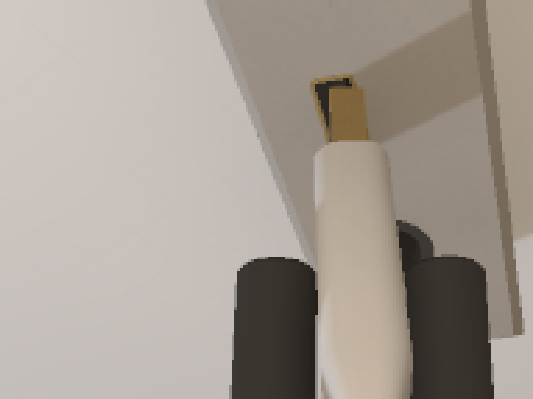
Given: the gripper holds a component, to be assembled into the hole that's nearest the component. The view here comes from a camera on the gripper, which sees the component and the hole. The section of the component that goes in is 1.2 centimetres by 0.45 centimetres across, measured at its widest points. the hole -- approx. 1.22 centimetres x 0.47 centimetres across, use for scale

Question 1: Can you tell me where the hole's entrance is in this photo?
x=341, y=115

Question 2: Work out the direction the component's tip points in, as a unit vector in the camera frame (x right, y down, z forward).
[-0.07, -0.72, 0.70]

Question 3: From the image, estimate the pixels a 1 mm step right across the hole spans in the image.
7.4

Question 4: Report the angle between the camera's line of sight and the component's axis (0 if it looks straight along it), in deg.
39°

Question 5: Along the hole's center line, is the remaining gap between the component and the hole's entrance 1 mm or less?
Yes

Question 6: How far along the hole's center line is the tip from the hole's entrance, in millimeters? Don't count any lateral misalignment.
0.4 mm

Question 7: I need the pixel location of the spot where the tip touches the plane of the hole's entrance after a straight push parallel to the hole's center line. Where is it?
x=347, y=120

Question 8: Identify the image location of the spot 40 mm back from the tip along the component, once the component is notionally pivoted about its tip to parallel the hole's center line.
x=346, y=375

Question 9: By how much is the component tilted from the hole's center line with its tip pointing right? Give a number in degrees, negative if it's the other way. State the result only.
-3

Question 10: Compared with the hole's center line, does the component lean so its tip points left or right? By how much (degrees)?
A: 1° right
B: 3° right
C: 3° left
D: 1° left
C

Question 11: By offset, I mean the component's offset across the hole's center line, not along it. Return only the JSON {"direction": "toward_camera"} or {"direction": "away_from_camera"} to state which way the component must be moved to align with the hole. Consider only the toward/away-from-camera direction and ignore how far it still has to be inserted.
{"direction": "toward_camera"}

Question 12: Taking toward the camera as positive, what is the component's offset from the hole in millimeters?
-0.8 mm

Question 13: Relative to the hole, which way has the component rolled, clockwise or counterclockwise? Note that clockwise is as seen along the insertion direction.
Clockwise

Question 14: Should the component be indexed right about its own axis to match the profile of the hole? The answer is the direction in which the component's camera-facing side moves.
No

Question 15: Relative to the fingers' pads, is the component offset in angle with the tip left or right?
Left
